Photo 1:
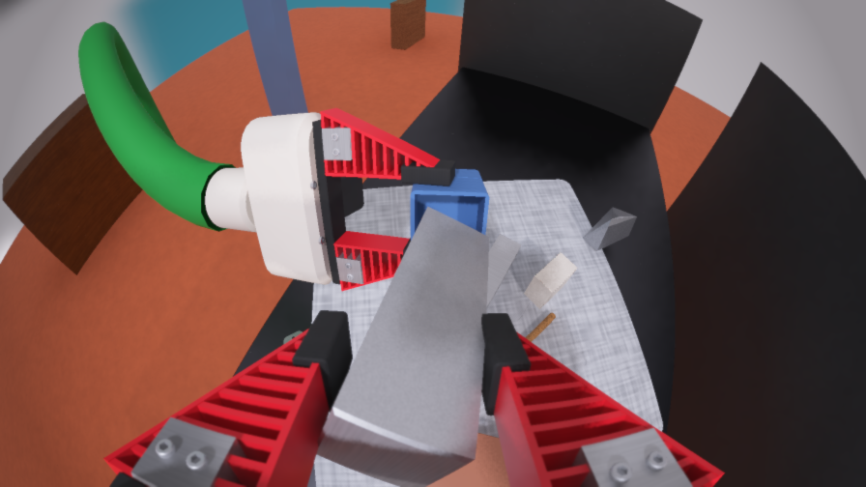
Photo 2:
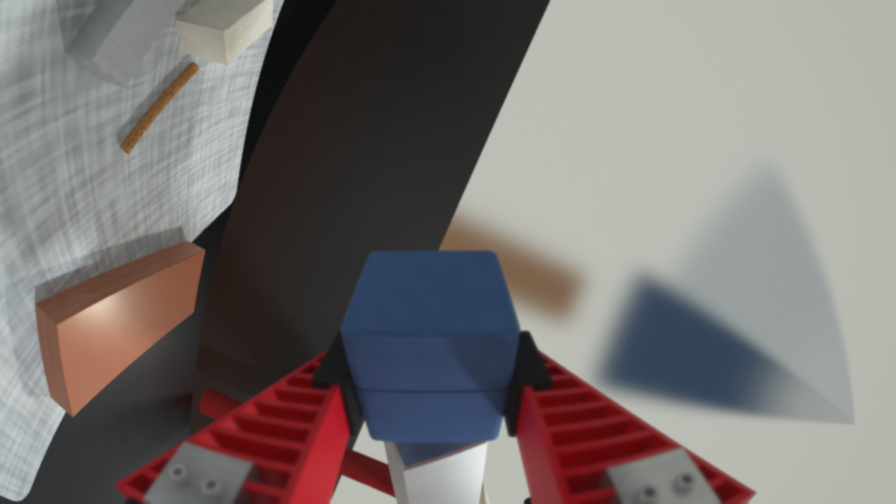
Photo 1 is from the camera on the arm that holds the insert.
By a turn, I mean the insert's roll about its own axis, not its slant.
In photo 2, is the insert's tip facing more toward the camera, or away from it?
Toward
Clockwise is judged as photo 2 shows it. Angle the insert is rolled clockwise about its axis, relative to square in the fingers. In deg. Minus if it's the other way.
-23
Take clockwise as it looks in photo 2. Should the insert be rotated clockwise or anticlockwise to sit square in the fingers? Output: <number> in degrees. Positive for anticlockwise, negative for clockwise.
-23
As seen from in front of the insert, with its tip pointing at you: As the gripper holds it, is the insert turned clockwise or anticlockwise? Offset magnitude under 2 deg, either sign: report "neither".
Anticlockwise
